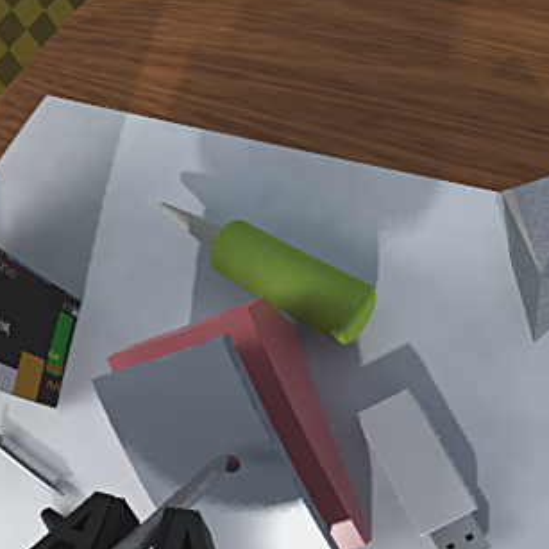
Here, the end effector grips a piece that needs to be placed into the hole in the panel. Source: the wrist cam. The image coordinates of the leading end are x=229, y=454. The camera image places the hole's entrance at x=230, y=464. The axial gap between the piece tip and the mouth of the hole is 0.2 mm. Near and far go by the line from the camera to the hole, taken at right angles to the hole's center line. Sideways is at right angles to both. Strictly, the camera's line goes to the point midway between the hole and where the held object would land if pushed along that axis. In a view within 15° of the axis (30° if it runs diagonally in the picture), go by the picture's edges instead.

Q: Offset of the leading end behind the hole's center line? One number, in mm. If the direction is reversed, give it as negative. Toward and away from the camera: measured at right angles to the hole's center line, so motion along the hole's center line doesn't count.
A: -2.3
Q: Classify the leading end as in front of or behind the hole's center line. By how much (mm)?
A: 2.3 mm in front
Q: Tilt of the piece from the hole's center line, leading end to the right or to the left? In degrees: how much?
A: 9° right
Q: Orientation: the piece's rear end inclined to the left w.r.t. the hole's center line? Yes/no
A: Yes
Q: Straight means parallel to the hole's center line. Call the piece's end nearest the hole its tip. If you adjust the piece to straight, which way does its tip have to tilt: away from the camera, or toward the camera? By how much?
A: Away from the camera, 12 degrees
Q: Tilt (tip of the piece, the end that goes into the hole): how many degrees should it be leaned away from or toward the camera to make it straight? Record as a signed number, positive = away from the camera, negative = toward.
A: 12°
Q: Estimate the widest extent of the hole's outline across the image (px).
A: 21
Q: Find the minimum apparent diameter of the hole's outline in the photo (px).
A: 16
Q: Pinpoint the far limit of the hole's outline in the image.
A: x=226, y=471
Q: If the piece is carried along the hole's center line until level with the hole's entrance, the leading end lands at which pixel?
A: x=229, y=453
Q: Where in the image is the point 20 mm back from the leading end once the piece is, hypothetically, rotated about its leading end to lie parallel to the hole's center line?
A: x=201, y=500
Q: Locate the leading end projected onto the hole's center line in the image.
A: x=230, y=464
